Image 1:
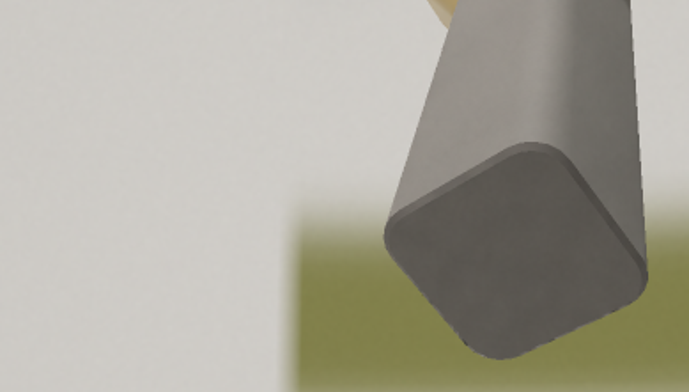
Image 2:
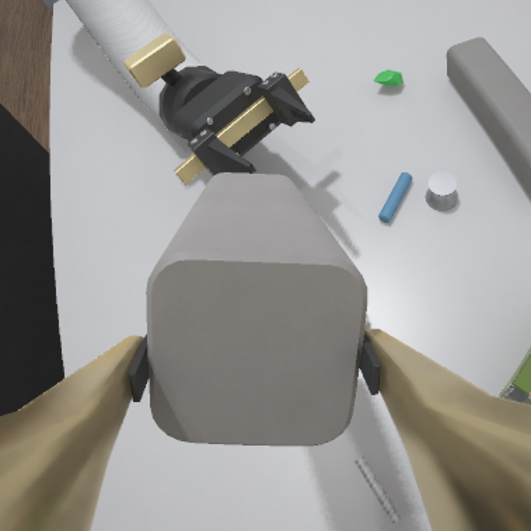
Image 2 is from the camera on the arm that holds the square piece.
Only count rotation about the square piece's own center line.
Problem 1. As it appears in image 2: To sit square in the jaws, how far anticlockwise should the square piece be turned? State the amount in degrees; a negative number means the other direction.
+4

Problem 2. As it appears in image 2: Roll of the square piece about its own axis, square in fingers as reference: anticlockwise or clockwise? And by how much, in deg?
Clockwise, 4°
